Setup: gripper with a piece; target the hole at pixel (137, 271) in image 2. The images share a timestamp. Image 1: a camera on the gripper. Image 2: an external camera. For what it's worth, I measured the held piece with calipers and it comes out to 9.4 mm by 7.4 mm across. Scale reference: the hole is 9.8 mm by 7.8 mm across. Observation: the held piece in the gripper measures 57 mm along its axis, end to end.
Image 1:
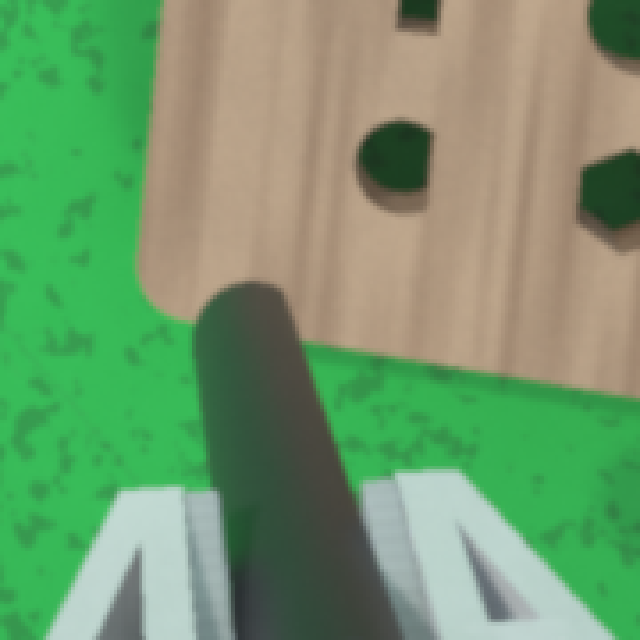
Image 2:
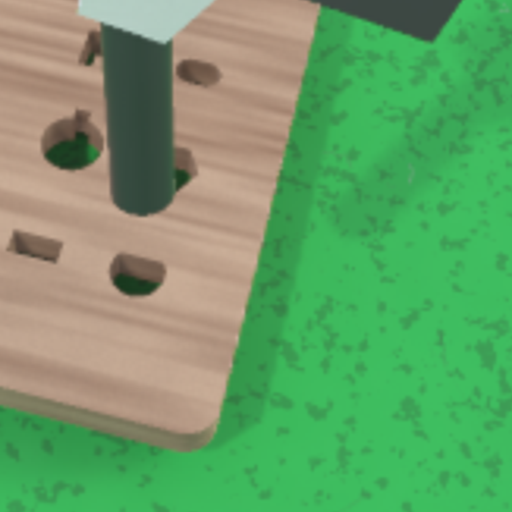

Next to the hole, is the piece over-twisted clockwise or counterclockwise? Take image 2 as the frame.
counterclockwise
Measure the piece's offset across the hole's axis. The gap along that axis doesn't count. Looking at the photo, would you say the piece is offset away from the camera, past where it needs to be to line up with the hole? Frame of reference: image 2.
No
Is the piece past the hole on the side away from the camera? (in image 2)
No
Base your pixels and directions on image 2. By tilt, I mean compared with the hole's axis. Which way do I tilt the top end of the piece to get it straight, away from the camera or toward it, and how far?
Toward the camera, 10 degrees
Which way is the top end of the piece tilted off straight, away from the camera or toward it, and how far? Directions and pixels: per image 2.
Away from the camera, 10 degrees
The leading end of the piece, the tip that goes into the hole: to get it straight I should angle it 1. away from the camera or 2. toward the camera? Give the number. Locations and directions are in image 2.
1
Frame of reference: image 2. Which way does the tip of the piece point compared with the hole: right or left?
Right
